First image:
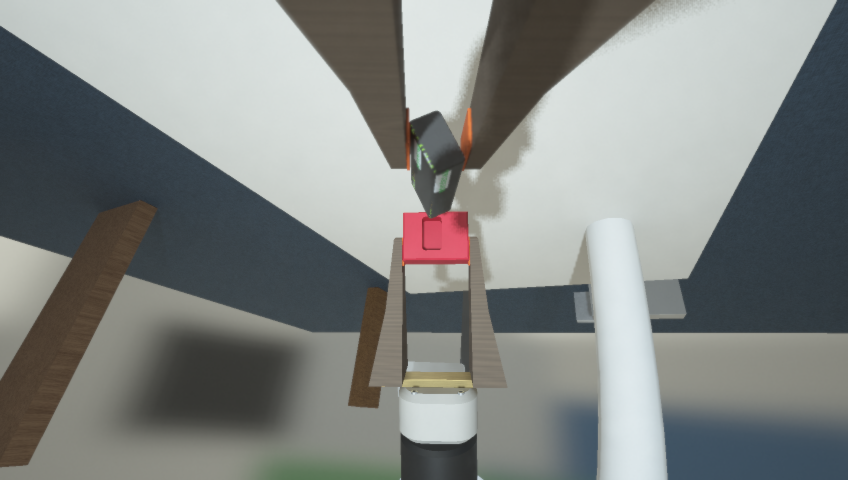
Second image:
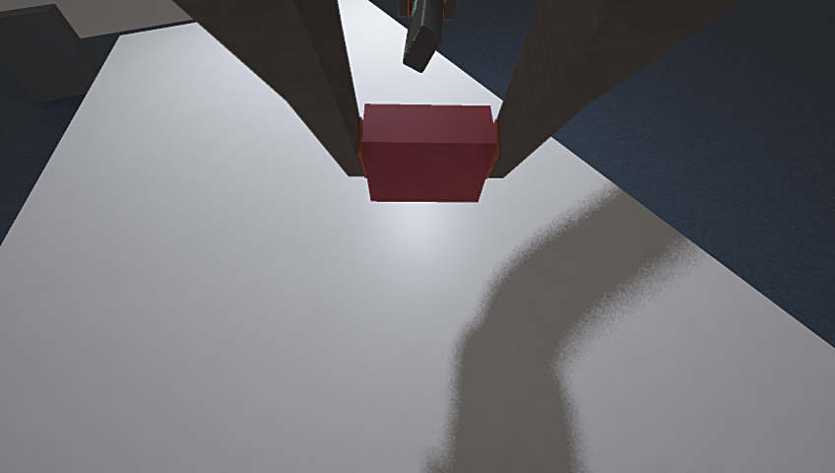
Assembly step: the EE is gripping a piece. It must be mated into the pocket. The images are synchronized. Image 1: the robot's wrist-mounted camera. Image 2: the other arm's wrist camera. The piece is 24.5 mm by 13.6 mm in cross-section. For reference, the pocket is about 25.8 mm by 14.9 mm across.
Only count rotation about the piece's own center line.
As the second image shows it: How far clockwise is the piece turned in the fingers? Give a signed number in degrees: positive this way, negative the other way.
25

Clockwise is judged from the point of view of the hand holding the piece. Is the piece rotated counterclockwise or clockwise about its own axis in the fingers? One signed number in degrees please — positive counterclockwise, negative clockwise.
25

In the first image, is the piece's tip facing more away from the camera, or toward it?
away

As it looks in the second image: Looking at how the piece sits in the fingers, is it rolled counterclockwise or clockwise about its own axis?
clockwise

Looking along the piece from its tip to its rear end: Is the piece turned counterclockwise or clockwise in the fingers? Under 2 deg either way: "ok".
clockwise
